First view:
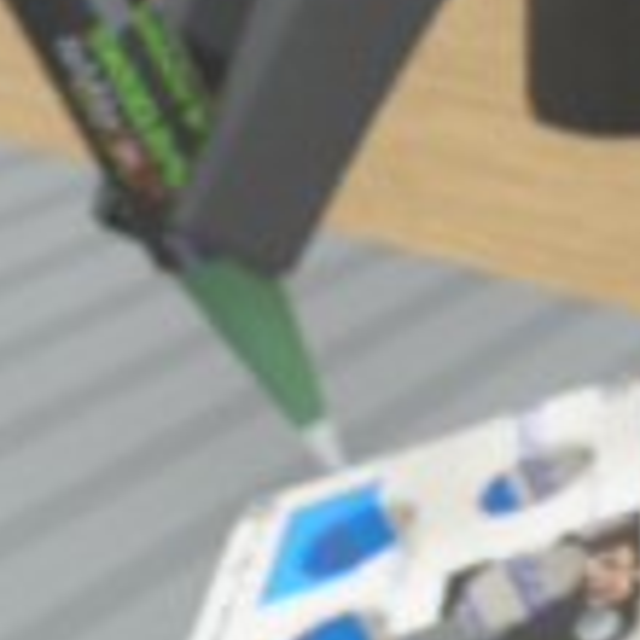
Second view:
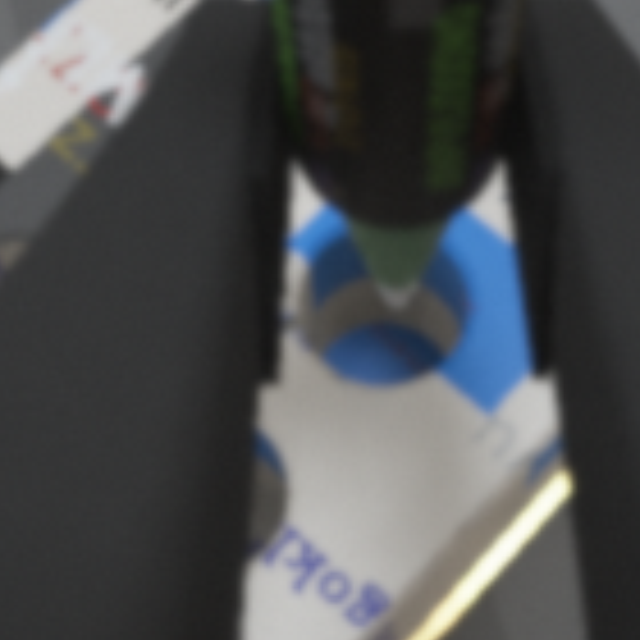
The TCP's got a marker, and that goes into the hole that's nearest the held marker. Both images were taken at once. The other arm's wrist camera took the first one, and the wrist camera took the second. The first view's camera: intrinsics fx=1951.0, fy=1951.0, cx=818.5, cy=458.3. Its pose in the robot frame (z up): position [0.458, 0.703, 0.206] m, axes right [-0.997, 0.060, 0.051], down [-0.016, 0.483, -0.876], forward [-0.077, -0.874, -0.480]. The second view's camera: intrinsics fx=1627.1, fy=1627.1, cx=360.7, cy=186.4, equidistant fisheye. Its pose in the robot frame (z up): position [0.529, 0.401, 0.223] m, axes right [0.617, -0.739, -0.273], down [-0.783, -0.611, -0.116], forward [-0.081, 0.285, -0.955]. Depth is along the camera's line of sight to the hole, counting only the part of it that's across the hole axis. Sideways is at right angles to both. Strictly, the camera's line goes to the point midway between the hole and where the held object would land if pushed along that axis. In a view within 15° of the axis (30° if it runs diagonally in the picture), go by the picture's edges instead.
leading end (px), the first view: (341, 476)
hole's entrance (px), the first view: (356, 535)
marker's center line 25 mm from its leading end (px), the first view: (265, 337)
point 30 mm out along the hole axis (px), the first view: (265, 371)
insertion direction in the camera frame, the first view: [0.33, 0.82, 0.47]
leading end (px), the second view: (397, 301)
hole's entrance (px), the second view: (382, 301)
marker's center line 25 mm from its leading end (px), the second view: (398, 208)
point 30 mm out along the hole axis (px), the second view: (381, 193)
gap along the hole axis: 8.8 mm
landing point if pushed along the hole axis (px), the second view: (397, 328)
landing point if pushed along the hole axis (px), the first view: (367, 522)
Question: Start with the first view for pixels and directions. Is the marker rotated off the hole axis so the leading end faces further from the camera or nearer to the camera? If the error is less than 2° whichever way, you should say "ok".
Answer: ok
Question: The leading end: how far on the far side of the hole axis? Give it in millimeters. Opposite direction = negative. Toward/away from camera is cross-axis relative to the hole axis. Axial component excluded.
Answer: 2.6
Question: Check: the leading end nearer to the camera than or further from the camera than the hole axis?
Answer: further
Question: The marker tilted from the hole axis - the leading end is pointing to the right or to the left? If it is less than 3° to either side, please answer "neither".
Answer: neither
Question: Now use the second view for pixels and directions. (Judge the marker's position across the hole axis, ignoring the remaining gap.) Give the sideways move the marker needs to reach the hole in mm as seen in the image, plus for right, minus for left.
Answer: -1.6 mm
